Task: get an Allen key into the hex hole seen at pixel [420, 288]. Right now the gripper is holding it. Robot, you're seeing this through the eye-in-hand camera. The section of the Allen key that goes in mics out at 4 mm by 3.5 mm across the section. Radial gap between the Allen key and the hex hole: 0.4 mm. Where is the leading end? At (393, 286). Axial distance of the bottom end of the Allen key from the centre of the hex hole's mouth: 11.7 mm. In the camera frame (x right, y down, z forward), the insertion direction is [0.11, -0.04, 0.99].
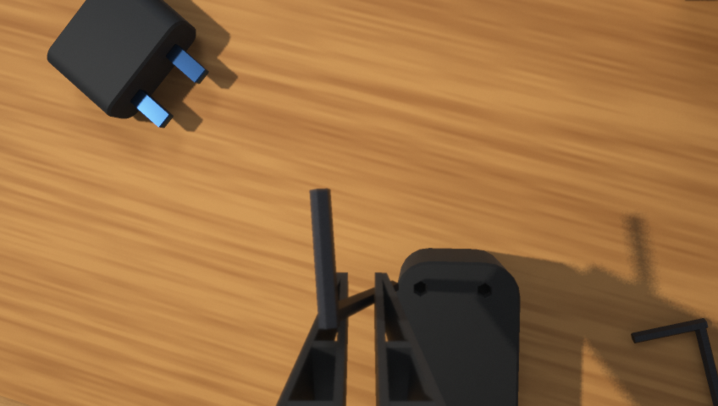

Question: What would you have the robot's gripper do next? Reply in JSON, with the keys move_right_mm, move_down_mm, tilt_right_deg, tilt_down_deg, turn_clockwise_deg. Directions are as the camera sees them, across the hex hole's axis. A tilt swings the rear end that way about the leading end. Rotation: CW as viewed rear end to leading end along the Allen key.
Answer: {"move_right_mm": 8.3, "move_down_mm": 2.8, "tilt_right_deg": 7, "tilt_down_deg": 6, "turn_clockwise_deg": 6}
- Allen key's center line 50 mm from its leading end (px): (352, 305)
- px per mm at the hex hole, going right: 3.1
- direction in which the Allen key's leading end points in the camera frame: [0.24, 0.07, 0.97]
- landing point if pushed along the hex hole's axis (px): (395, 279)
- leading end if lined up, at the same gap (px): (420, 296)
